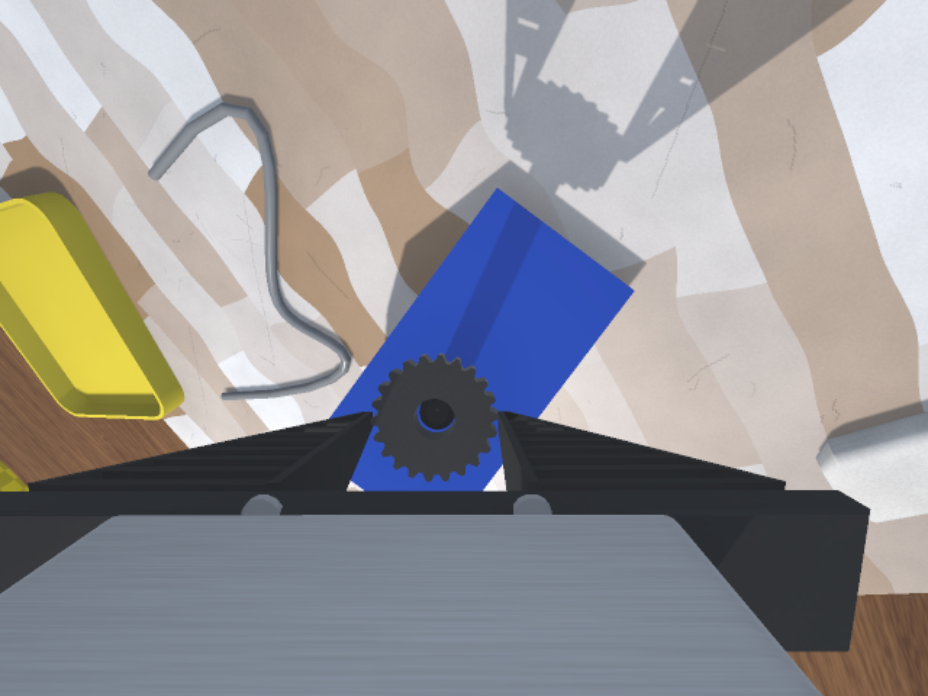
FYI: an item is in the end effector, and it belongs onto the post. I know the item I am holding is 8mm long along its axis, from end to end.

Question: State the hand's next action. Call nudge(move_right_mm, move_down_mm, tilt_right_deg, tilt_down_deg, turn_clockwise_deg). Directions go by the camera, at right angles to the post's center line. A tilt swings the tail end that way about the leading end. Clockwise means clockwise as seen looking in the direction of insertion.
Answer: nudge(0.1, 0.1, 0, 0, 0)

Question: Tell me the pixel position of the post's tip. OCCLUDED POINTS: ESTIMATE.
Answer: (436, 413)

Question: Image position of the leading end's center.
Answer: (436, 413)

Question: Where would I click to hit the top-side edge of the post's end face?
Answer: (436, 402)

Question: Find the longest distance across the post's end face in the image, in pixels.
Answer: 22

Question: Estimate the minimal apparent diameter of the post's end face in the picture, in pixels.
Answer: 22

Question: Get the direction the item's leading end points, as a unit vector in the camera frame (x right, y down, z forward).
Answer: [0.02, -0.06, 1.00]

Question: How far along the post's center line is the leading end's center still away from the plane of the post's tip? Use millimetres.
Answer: Unclear from nearly end-on: about 0 to 12 mm. A look from the side would settle it.

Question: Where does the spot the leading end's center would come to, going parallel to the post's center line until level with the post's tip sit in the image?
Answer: (436, 413)

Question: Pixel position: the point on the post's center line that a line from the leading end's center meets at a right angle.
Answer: (436, 413)

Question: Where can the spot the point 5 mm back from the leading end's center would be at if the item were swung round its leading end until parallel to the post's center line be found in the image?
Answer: (435, 416)
